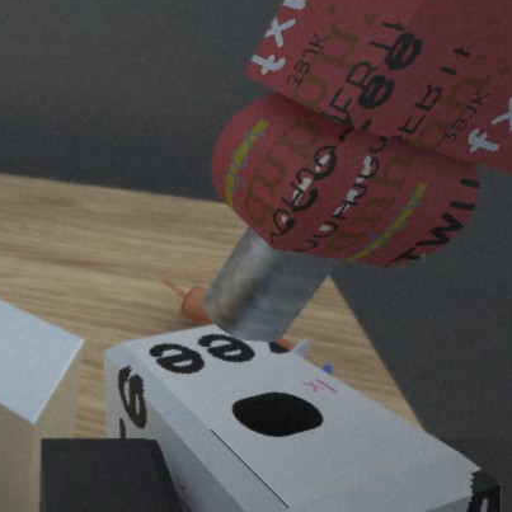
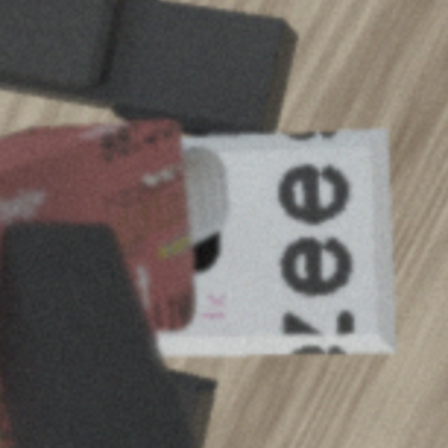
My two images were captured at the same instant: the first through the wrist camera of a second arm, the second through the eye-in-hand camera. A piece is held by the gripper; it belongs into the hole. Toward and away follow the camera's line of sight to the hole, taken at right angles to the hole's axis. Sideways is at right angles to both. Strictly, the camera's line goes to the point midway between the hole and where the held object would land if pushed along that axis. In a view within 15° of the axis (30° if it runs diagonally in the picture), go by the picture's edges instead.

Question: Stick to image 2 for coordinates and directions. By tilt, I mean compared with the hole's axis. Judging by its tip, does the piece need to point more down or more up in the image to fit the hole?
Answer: down
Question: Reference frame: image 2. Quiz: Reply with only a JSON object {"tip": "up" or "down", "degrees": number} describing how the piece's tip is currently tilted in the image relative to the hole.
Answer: {"tip": "up", "degrees": 15}
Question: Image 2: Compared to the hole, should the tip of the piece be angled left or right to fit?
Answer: Left.
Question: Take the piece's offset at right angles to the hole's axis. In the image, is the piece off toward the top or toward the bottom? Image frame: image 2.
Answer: Top
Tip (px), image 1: (239, 319)
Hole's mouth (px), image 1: (276, 412)
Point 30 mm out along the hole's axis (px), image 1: (272, 138)
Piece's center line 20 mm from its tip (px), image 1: (348, 162)
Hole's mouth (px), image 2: (191, 231)
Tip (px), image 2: (201, 190)
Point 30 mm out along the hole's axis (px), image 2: (188, 207)
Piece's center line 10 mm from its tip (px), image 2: (160, 209)
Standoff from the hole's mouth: 10.5 mm
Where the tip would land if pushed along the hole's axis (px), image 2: (202, 199)
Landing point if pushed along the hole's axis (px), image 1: (241, 412)
